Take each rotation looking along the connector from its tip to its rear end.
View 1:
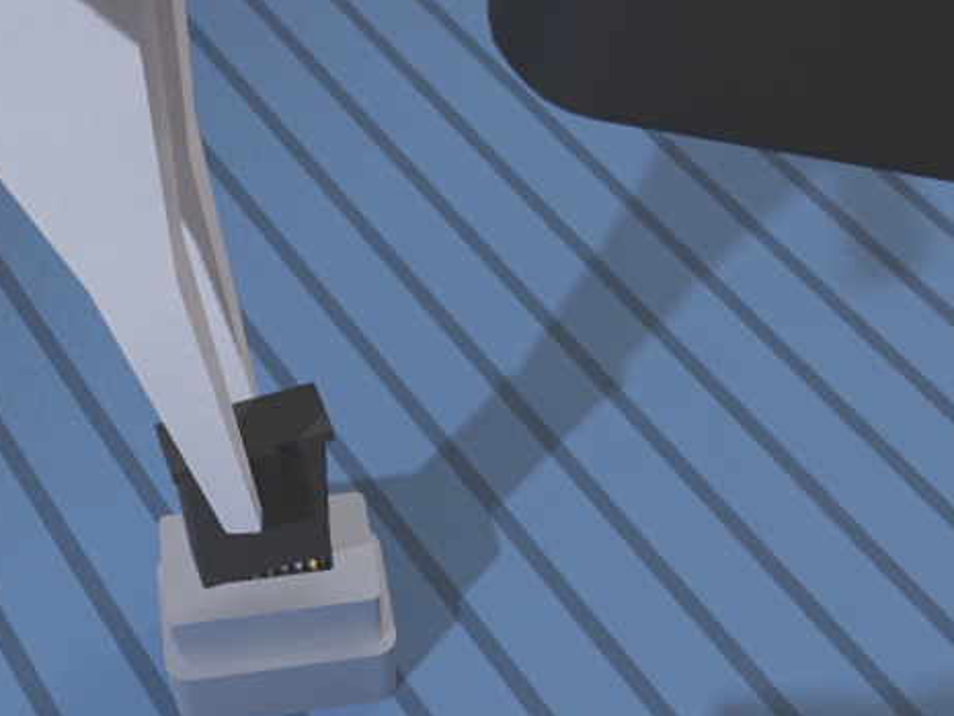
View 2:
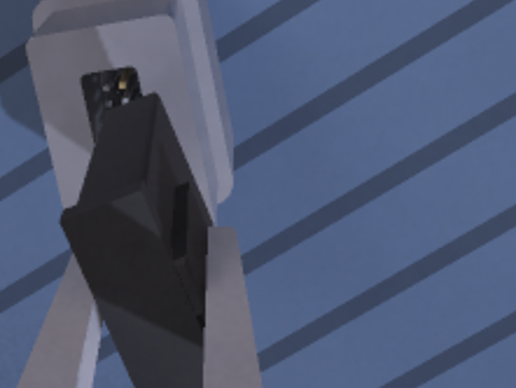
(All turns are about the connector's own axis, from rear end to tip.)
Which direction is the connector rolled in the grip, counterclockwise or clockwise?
Clockwise
